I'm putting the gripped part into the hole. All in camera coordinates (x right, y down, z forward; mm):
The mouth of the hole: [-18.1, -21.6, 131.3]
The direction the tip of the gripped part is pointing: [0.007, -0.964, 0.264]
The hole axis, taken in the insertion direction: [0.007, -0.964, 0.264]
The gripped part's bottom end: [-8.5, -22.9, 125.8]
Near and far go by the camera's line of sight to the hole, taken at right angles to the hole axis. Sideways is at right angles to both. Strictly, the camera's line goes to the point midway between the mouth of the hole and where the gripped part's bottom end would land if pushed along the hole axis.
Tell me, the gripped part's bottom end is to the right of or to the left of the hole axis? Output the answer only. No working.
right
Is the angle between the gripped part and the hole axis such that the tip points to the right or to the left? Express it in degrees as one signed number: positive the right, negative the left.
0
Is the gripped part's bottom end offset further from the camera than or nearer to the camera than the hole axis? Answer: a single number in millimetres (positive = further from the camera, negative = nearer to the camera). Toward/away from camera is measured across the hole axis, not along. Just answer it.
-6.7
